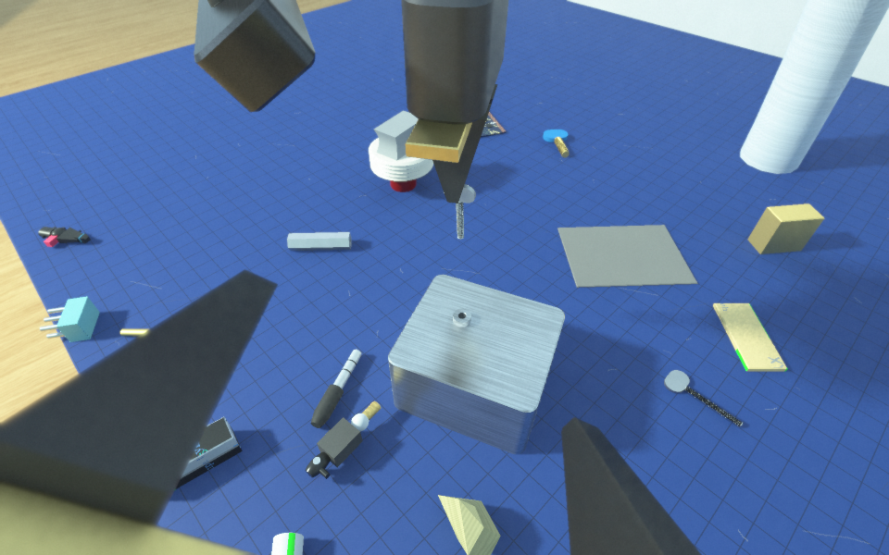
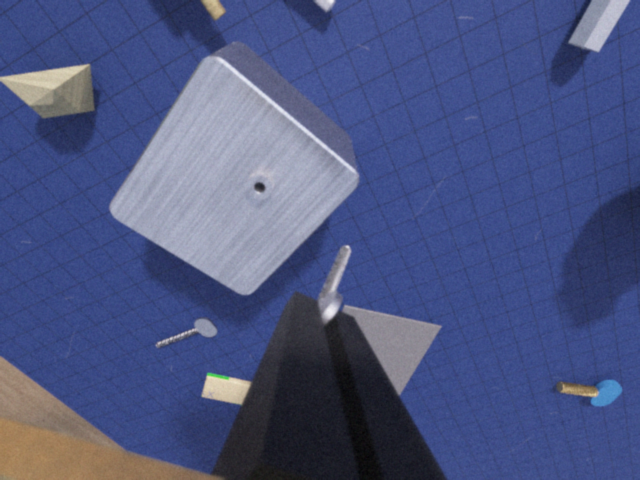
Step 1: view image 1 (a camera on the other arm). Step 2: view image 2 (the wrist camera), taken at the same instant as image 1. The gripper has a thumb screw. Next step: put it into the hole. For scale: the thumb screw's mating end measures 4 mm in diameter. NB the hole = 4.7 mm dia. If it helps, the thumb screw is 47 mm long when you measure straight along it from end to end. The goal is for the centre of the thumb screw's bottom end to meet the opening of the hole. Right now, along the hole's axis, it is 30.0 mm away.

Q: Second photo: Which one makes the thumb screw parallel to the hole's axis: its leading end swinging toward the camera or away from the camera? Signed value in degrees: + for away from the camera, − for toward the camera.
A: -6
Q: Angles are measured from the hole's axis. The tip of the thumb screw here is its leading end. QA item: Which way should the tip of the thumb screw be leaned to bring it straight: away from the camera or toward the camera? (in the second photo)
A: The tip should be leaned 6° toward the camera.
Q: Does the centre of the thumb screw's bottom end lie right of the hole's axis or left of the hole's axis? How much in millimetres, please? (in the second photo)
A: Right, 33.7 mm
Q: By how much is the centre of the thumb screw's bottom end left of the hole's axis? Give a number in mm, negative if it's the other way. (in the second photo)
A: -33.7
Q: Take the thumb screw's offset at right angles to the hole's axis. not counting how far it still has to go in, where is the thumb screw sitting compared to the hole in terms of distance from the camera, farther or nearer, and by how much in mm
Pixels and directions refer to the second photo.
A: farther, 6.4 mm
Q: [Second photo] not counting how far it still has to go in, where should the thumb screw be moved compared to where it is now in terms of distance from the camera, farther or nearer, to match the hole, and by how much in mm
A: nearer, 6.4 mm
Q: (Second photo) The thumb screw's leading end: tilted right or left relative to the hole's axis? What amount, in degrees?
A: Right, 14 degrees
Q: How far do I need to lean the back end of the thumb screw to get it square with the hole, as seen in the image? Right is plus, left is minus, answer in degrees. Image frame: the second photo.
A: 14°
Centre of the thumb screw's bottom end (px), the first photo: [460, 236]
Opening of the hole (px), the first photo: [462, 315]
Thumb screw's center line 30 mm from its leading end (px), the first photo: [459, 204]
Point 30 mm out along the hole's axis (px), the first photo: [463, 279]
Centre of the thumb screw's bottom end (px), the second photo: [345, 250]
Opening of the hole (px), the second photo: [259, 187]
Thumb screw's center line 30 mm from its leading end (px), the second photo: [326, 295]
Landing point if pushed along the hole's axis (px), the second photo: [341, 209]
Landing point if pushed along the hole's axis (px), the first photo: [459, 273]
